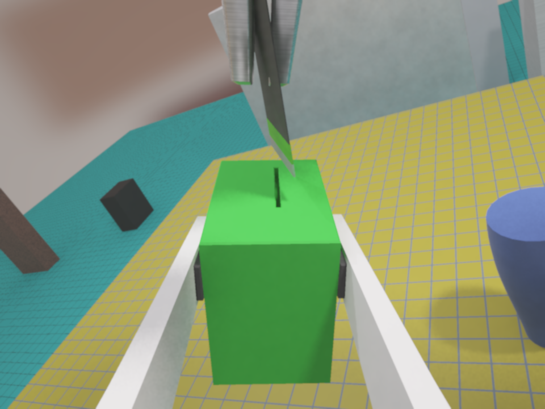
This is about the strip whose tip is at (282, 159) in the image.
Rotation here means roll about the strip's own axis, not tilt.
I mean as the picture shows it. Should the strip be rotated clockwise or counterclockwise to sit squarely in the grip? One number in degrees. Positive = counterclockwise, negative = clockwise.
-16
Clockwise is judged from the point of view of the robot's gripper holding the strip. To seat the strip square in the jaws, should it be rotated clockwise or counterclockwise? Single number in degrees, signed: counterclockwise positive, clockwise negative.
-16
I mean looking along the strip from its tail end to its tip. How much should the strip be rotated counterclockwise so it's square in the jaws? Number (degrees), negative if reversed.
-16
